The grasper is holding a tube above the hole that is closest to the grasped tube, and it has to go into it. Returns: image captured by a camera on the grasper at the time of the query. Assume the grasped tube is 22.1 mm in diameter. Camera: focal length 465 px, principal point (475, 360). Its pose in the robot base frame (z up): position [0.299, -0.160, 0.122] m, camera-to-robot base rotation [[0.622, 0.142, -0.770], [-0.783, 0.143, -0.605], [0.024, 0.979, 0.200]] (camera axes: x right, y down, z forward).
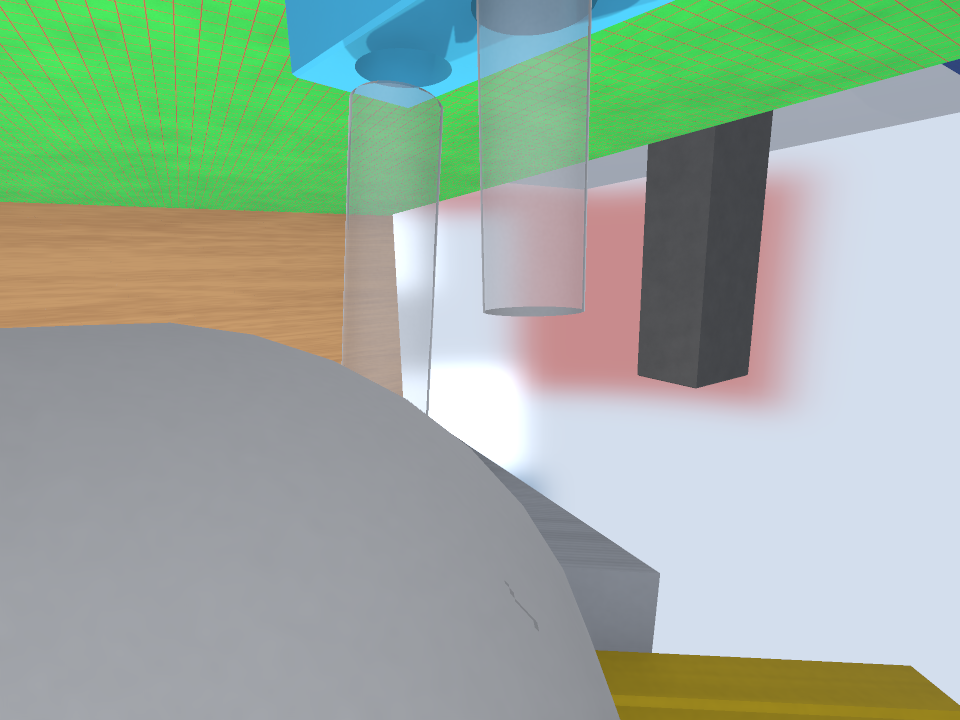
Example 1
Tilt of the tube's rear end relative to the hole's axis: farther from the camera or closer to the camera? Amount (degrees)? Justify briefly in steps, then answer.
If it were straight, the tube would be seen about 72° from end-on
It's seen about 68° from end-on
Its rear end leans 72 - 68 = 4° closer to the camera, so its leading end points farther from the camera
=> Closer, 4°

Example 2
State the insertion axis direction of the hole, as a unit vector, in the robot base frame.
[0.00, 0.00, -1.00]

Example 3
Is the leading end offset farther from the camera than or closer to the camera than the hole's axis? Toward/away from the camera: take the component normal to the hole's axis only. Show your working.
Leading end at (397, 101), hole at (404, 70)
Gap along the axis ≈ 10.3 mm
Pushed straight in, it lands at (394, 53)
Its miss has a component of 16.3 px closer to the camera
Scale that way ≈ 1.75 px/mm
Offset = 16.3 / 1.75 = 9.3 mm
=> Closer

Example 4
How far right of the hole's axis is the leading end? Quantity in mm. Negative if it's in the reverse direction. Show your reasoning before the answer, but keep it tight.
Leading end at (397, 101), hole at (404, 70)
Gap along the axis ≈ 10.3 mm
Pushed straight in, it lands at (394, 53)
Its miss has a component of 8.5 px left
Scale that way ≈ 4.13 px/mm
Offset = 8.5 / 4.13 = 2.1 mm
=> -2.1

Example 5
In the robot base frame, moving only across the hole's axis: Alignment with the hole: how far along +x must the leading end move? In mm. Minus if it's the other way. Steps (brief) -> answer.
Move right ≈ 2.1 mm, along [0.51, -0.86, 0.00]
Move farther from the camera ≈ 9.3 mm, along [-0.86, -0.51, 0.00]
x: 2.1 × 0.51 + 9.3 × -0.86 = -6.9 mm
=> -6.9

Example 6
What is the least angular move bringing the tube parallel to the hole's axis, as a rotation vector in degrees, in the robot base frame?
[7, -1, 0]

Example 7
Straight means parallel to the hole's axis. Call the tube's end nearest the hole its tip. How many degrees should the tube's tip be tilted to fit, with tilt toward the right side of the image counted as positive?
-5°

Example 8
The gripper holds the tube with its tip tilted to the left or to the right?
The tip is tilted to the right.

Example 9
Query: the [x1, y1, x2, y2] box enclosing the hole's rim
[355, 48, 451, 87]

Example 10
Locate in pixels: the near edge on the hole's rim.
(403, 48)

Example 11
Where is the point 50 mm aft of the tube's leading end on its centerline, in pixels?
(389, 310)

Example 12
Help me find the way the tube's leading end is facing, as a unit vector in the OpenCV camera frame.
[0.06, -0.99, -0.10]

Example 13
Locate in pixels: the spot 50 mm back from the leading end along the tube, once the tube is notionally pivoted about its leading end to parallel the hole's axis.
(408, 310)

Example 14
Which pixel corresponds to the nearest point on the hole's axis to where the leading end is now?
(406, 113)
